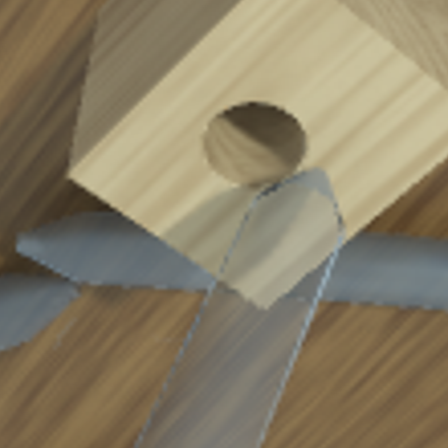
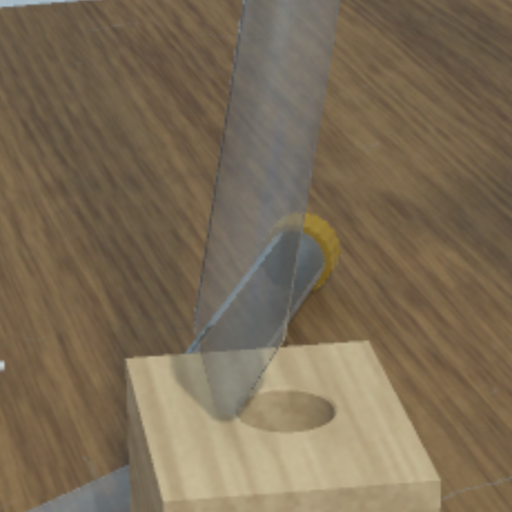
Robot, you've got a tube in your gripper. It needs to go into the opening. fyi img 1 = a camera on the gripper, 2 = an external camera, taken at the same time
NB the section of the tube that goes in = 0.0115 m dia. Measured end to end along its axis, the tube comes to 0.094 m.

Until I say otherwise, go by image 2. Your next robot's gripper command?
Swing the tube's tail end 10° left and 11° to the near side, pivoting on its tip. Shift the tube 7.4 mm right and 3.9 mm to the far side. Then slide it straight in.
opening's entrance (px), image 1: [254, 146]
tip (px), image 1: [317, 177]
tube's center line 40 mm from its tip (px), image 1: [224, 387]
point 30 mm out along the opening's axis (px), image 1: [250, 301]
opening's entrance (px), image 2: [285, 409]
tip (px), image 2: [225, 411]
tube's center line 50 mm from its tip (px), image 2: [289, 13]
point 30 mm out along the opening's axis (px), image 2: [284, 185]
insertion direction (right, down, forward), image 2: [0.03, 0.94, 0.34]
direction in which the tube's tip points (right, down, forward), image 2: [-0.14, 0.98, 0.16]
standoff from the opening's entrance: 1.6 mm
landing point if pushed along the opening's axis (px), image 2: [226, 423]
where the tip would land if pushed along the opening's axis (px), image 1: [317, 169]
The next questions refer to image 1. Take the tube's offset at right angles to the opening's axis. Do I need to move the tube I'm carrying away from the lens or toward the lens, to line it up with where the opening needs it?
I need to move it toward the lens.
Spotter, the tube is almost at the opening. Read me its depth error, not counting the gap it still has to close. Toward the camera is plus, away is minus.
-3.4 mm
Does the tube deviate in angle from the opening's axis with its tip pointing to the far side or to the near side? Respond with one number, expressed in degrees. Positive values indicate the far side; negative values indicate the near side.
0
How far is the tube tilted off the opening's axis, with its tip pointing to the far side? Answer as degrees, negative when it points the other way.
0
